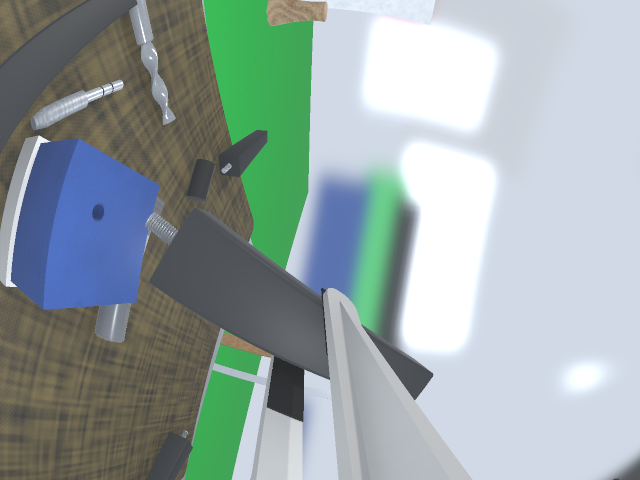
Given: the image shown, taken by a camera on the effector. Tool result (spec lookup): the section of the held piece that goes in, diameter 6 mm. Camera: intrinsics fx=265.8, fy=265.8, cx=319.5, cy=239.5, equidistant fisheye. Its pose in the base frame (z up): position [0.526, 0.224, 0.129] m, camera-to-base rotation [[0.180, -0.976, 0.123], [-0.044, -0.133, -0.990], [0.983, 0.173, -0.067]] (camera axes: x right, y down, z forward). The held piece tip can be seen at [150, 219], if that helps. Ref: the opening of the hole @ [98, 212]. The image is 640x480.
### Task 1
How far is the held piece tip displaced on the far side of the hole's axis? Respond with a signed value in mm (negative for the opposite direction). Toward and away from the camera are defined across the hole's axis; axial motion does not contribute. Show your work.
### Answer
Leading end at [150, 219], hole at [98, 212]
Gap along the axis ≈ 29.5 mm
Pushed straight in, it lands at [98, 209]
Its miss has a component of 0.7 px closer to the camera
Scale that way ≈ 1.84 px/mm
Offset = 0.7 / 1.84 = 0.4 mm
Answer: -0.4
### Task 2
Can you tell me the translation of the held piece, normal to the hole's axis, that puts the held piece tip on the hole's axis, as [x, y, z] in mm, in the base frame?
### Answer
[-1.3, -0.5, 0.0]
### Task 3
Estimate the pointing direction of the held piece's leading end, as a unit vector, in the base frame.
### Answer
[0.39, 0.32, -0.86]
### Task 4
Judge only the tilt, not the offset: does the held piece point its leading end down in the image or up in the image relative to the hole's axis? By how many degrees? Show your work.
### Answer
Leading end at [150, 219]
50 mm back along its center line: [273, 307]
If it were straight, that would be at [299, 247]
The difference has a component of 68.7 px down in the image
At about 3.34 px/mm, that's 68.7 / 3.34 = 20.6 mm
Its tail end leans asin(20.6 / 50) = 24° that way, so its leading end points up in the image
Answer: up, 24°
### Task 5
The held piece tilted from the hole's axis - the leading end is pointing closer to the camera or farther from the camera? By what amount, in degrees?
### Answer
closer, 19°
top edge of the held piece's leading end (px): [155, 212]
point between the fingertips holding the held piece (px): [312, 323]
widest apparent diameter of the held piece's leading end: 18 px
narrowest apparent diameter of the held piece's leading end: 6 px
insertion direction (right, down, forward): [-0.98, -0.17, 0.07]
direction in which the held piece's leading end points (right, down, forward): [-0.79, -0.57, -0.21]
